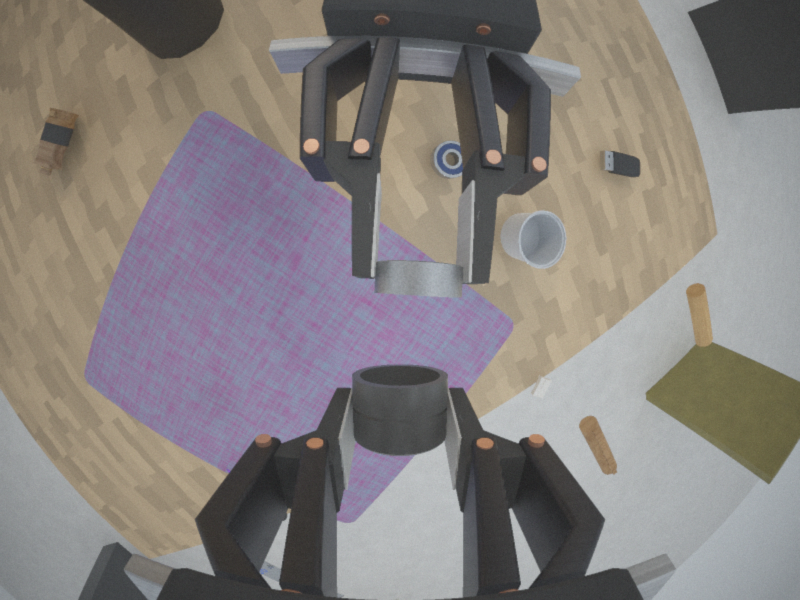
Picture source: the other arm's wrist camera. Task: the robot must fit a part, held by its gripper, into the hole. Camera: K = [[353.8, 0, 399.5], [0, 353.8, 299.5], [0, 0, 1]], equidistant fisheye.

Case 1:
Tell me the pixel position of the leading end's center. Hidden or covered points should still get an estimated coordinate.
(417, 294)

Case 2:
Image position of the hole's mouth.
(400, 374)

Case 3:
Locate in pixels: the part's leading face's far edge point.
(416, 294)

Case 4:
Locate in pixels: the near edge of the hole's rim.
(398, 385)

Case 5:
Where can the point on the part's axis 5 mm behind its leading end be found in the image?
(418, 279)

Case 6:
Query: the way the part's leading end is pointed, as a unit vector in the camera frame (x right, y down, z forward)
[-0.06, 1.00, 0.03]

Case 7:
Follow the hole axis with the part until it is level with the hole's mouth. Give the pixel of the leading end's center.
(417, 382)

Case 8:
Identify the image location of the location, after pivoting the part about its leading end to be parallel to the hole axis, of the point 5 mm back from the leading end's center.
(417, 279)

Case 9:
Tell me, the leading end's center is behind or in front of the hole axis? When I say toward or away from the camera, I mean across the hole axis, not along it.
In front

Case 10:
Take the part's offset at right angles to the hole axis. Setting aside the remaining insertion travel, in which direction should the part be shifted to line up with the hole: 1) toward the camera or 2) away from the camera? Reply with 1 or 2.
2

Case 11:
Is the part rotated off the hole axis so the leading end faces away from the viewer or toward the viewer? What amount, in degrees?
Toward, 0.5 deg
